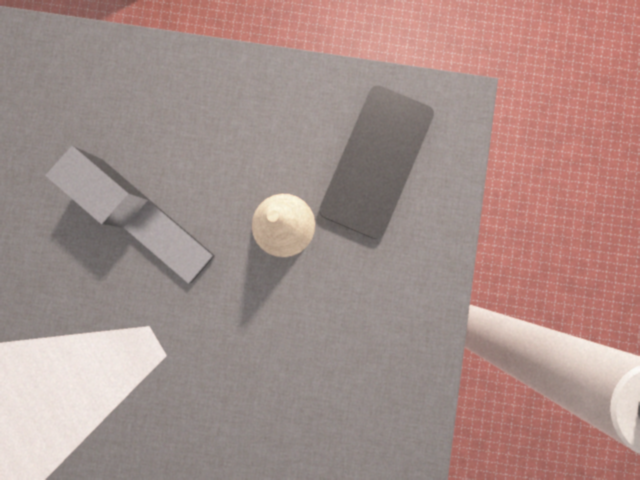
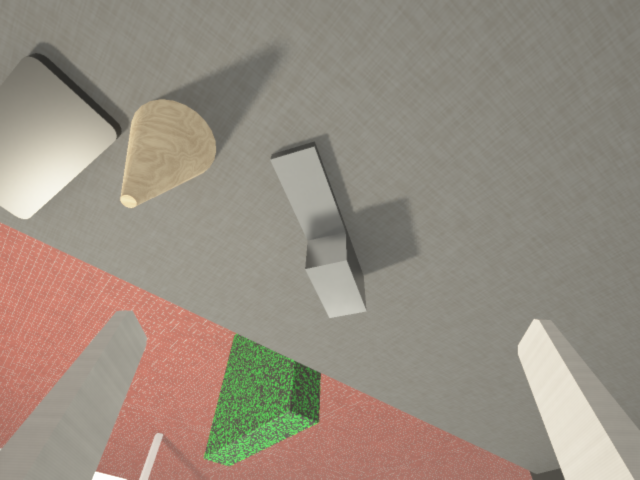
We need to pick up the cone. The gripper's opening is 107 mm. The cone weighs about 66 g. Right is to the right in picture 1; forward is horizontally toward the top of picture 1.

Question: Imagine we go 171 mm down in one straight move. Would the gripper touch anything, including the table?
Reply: No
